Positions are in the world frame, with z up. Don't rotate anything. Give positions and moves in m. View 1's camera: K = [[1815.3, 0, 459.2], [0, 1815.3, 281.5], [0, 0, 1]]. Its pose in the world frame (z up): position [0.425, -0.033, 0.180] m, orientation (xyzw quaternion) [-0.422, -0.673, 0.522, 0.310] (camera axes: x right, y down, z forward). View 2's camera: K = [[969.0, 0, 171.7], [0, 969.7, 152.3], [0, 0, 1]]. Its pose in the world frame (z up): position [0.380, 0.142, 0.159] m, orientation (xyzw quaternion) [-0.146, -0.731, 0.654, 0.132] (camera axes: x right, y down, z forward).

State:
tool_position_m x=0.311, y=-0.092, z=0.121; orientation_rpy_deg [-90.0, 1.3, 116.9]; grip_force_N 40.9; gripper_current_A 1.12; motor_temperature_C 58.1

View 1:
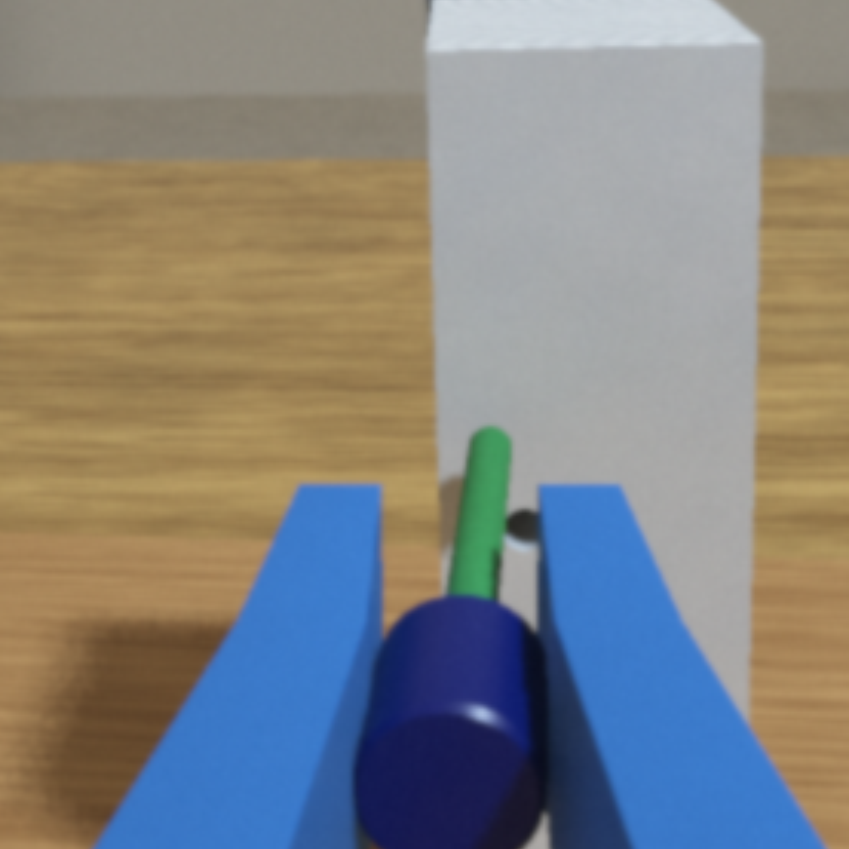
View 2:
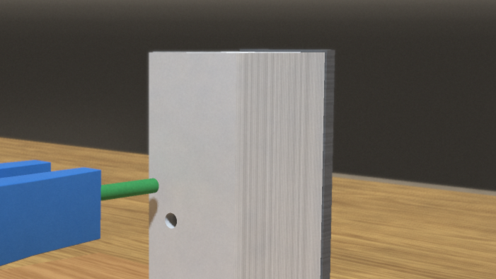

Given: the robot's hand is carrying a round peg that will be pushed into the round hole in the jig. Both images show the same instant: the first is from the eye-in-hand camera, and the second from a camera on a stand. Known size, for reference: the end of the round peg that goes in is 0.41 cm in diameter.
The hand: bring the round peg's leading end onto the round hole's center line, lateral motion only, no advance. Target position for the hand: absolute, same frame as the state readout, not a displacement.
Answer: x=0.310, y=-0.089, z=0.111
